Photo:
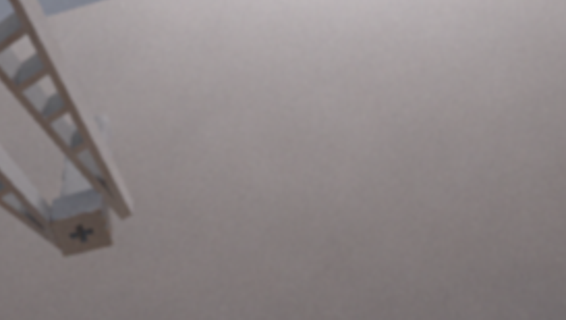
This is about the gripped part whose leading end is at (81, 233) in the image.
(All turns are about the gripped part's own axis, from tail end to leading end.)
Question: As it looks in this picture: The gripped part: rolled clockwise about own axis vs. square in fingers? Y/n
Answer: Yes

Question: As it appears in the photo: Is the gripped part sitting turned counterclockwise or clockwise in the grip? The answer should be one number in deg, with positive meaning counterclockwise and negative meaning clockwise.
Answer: -16.1

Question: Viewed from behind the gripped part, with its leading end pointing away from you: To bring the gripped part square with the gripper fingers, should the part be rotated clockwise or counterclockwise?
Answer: Clockwise

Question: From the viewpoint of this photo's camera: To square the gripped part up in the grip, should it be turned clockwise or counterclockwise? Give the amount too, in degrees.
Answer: Counterclockwise, 16.1°
